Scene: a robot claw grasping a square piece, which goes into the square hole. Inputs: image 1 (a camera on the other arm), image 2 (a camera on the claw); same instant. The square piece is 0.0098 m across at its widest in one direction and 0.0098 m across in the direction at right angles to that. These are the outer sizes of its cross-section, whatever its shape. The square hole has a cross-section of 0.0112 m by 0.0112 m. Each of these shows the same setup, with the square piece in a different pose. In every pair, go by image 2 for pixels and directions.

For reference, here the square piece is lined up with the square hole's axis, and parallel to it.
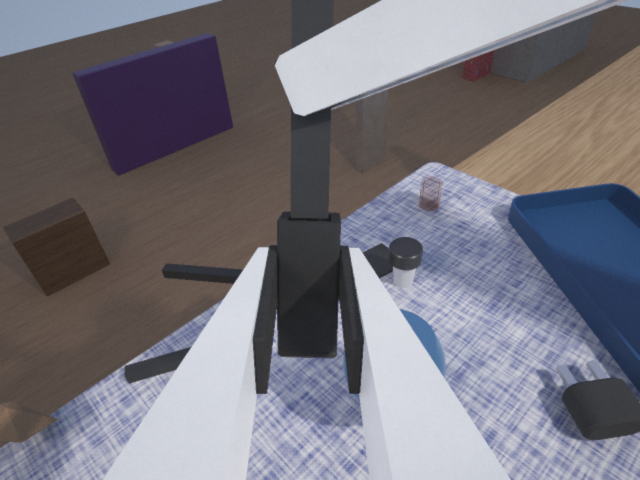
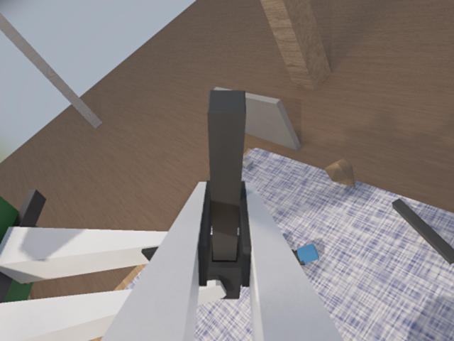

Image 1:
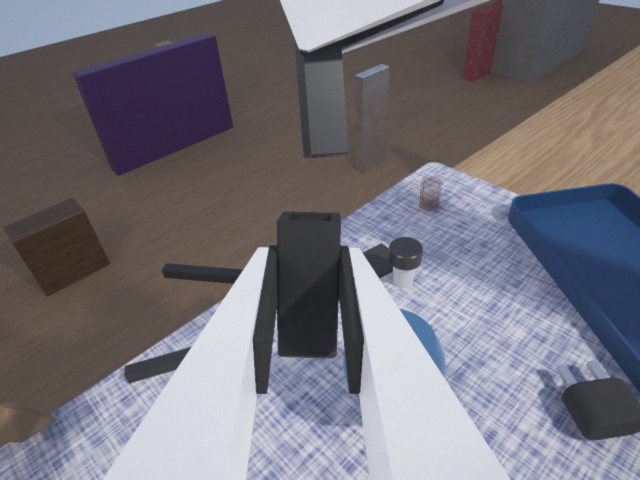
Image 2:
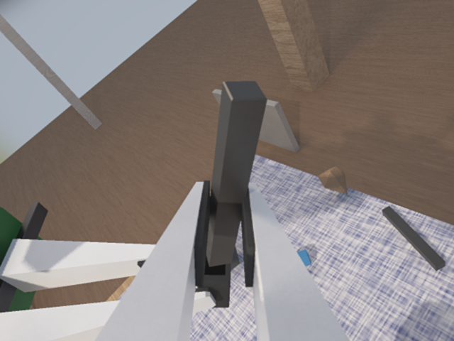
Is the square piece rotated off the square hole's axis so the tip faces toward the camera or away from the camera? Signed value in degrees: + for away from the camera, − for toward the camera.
-5
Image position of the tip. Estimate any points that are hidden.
[217, 255]
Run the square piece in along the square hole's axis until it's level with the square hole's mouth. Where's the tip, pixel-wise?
[218, 271]
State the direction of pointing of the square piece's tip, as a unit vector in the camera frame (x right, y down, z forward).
[-0.11, 0.73, 0.68]
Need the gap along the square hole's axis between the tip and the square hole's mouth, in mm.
16.1 mm

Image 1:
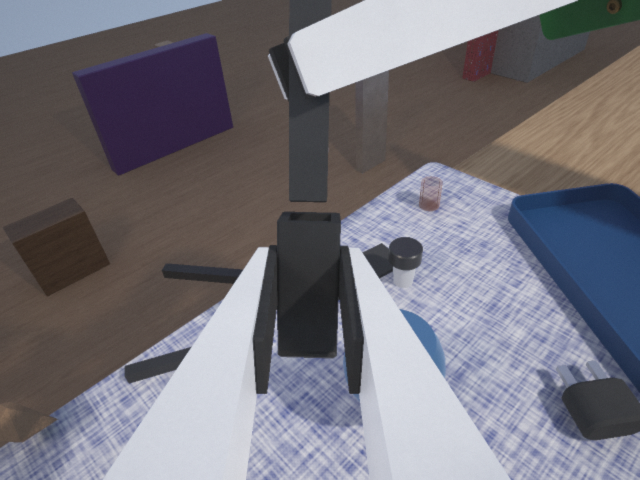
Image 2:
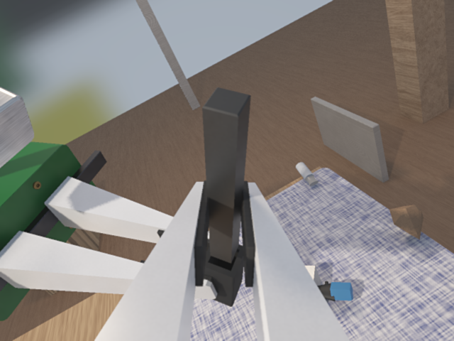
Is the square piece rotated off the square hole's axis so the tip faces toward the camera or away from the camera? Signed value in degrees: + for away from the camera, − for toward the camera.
0
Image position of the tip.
[224, 250]
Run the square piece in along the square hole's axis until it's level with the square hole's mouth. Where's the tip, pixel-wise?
[224, 255]
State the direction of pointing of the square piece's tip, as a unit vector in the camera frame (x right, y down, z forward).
[-0.01, 0.66, 0.75]
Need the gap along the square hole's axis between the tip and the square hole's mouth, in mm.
4.6 mm
